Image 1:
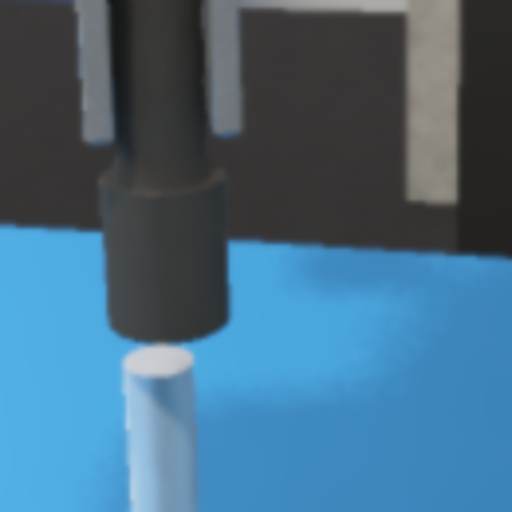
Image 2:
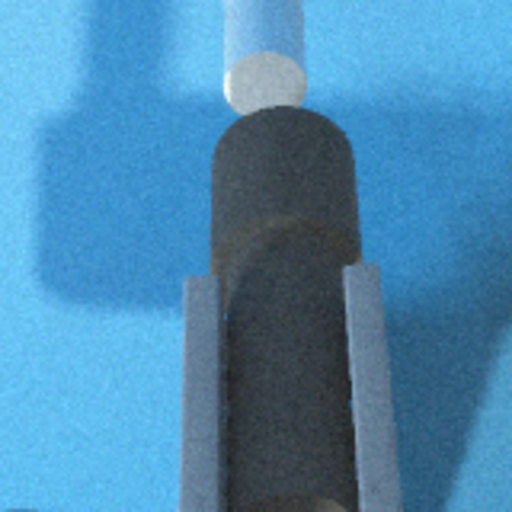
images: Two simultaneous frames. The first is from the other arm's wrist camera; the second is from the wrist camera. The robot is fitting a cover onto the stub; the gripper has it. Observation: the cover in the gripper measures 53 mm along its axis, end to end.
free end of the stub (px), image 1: [158, 360]
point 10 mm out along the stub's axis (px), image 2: [266, 142]
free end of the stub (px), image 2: [265, 87]

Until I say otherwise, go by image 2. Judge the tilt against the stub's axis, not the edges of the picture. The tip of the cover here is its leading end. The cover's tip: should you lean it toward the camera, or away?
toward

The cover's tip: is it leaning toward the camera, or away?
away
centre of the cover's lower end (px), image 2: [283, 164]
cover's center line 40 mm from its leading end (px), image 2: [290, 427]
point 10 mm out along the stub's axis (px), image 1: [154, 288]
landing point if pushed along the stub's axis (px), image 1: [171, 376]
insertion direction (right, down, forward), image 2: [0.01, -0.70, 0.71]
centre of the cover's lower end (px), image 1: [169, 320]
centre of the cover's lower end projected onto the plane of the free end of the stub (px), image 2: [281, 122]
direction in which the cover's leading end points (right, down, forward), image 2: [0.01, -0.68, 0.73]

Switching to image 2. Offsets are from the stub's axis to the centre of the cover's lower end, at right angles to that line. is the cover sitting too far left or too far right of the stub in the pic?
too far right

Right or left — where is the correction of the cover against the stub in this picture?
Left
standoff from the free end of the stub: 8 mm

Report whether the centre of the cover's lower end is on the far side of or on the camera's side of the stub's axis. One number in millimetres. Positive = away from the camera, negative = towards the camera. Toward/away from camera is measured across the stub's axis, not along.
+5

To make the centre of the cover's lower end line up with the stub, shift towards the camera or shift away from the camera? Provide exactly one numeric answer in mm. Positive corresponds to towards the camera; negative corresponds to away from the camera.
+5

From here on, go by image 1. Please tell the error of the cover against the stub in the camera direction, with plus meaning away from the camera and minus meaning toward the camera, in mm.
-5 mm

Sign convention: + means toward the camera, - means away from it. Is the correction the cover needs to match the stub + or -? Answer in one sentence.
The correction is -.
